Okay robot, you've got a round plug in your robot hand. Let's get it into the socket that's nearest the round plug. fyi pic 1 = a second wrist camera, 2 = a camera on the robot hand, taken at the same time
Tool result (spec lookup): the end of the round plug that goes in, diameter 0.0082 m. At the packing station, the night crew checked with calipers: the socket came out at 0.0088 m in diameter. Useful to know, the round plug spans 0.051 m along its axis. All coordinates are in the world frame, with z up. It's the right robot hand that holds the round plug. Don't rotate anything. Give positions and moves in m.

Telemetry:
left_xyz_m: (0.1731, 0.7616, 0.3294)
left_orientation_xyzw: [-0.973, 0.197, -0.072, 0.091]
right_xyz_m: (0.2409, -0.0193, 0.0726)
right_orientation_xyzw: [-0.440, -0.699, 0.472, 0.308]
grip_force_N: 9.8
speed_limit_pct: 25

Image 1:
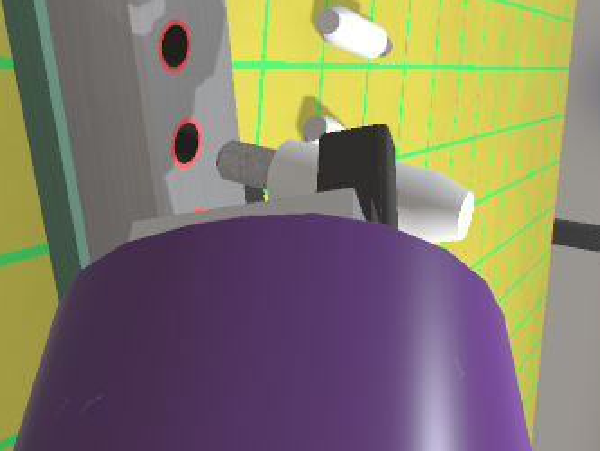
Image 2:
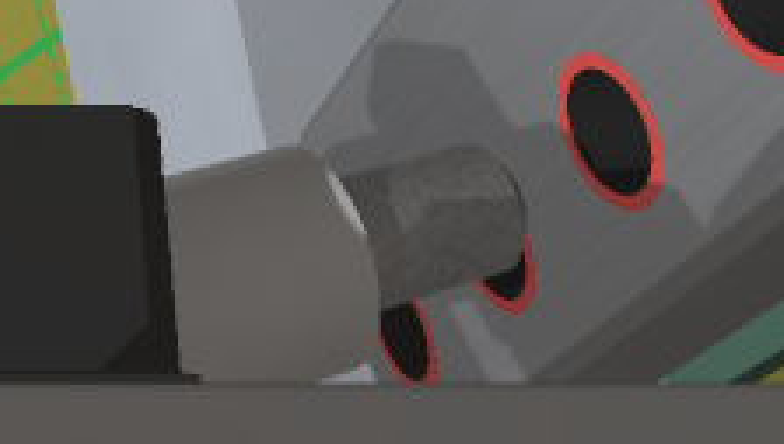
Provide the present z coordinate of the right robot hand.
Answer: 0.0726
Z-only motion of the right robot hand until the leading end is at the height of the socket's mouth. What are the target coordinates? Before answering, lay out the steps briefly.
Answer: Now at (0.2409, -0.0193, 0.0726)
Move by (0.0000, 0.0000, -0.0109)
x: 0.2409 + 0.0000 = 0.2409
y: -0.0193 + 0.0000 = -0.0193
z: 0.0726 - 0.0109 = 0.0617
Answer: (0.2409, -0.0193, 0.0617)
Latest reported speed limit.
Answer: 25%
